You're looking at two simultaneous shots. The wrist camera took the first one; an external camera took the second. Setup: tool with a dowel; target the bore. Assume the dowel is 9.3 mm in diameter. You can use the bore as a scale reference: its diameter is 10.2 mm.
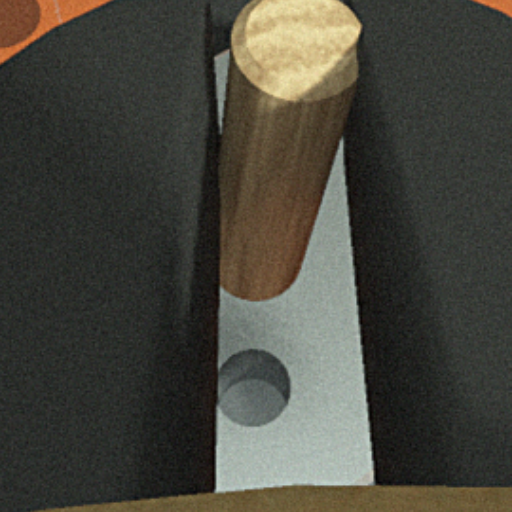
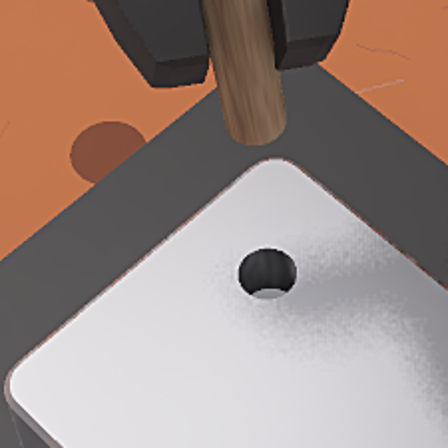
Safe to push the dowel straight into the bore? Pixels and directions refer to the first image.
Not yet. Swing the dowel's top 4 degrees to the left, pivoting on its tip. Then guide it straight in.
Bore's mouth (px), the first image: (252, 387)
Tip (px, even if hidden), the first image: (254, 258)
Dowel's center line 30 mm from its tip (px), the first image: (286, 106)
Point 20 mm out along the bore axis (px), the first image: (253, 338)
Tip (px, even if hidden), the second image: (256, 123)
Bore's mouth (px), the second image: (267, 273)
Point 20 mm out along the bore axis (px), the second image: (263, 211)
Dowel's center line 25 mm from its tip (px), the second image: (236, 23)
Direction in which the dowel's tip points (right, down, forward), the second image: [0.08, 0.56, 0.82]
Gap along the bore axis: 45 mm
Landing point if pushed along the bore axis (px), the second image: (267, 272)
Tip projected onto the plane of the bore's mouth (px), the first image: (252, 388)
